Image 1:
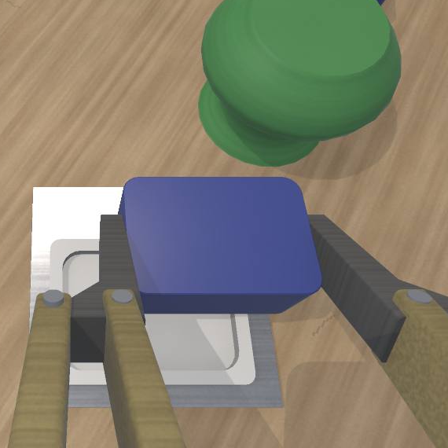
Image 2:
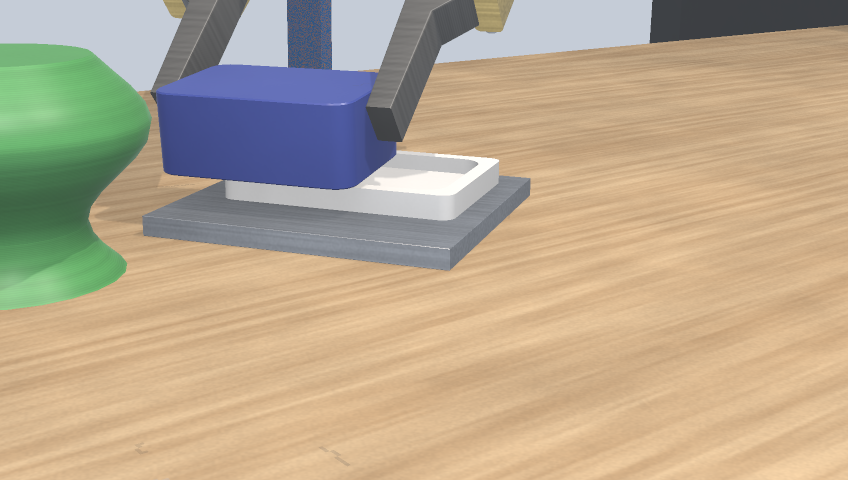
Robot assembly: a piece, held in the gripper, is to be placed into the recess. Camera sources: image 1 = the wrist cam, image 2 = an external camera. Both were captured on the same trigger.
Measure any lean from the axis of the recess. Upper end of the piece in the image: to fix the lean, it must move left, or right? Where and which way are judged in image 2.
right
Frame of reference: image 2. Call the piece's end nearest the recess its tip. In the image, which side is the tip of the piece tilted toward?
Right
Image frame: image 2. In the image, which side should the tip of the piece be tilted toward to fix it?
Left
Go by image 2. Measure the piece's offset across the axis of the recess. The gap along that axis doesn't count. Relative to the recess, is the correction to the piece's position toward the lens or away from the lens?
Away from the lens
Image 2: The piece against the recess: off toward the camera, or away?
toward the camera
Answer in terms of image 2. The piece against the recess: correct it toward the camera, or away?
away
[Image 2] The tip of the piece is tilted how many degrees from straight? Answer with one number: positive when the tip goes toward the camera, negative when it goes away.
-4°
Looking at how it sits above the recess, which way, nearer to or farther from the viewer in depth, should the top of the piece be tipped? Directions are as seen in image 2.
Away from the viewer
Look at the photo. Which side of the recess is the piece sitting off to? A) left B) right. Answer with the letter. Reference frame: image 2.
A
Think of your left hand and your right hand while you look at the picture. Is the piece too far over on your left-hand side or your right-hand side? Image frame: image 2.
It's too far over on the left-hand side.
